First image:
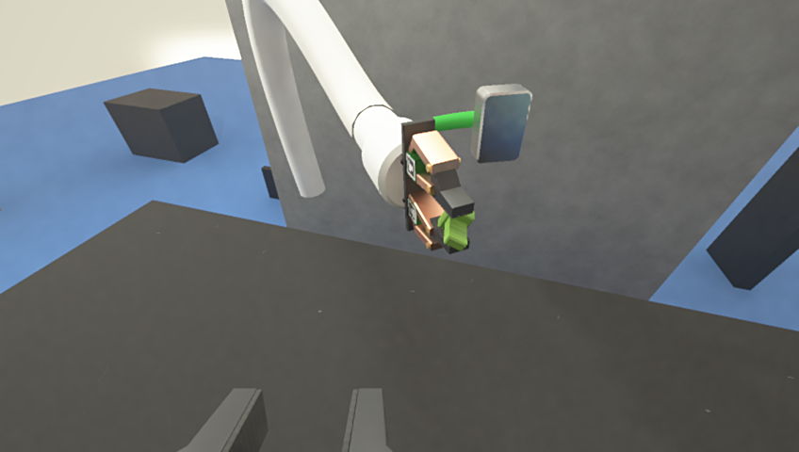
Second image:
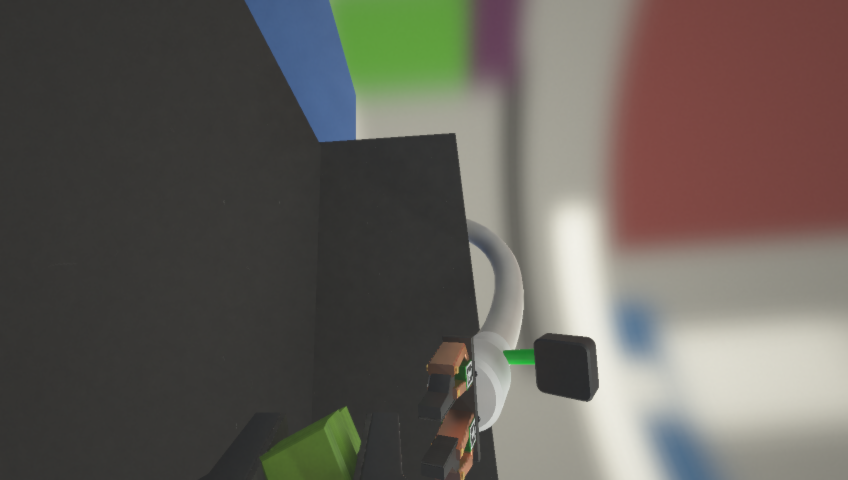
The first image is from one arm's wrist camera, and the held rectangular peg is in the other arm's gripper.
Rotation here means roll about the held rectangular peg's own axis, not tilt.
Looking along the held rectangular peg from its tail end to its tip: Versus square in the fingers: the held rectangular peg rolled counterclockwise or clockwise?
counterclockwise
